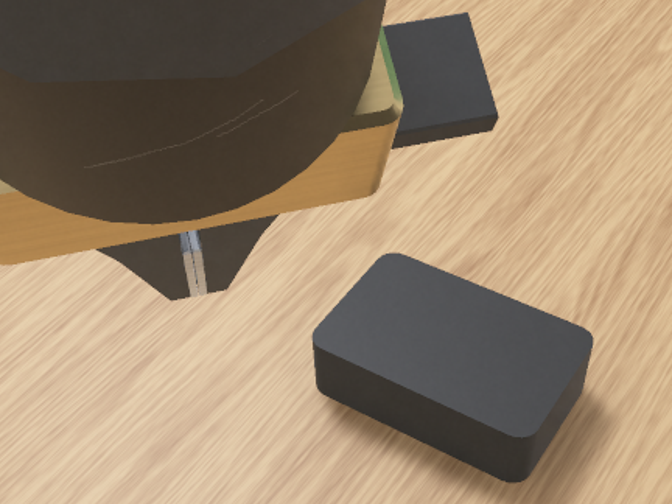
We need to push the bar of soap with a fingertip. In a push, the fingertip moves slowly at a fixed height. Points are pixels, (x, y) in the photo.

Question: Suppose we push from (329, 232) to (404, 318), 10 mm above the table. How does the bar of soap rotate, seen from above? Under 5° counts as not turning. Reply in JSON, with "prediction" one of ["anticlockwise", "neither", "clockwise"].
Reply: {"prediction": "neither"}
